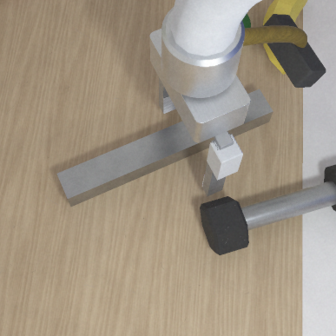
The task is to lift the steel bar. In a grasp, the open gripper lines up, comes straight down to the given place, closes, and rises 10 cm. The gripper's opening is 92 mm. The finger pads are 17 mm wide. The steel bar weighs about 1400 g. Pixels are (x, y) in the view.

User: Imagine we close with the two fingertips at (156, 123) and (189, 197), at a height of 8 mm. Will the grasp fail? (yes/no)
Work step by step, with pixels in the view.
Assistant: Way in: clear.
The fingers overlap it by 17 mm from their tips.
Width at the pads: 30 mm
Once gripped, the pads press on it head-on.
Weight: about 1400 g
Center of mass: (167, 146), 1 mm horizontally from the middle of where it's gripped
The pads can hold that.
Answer: no
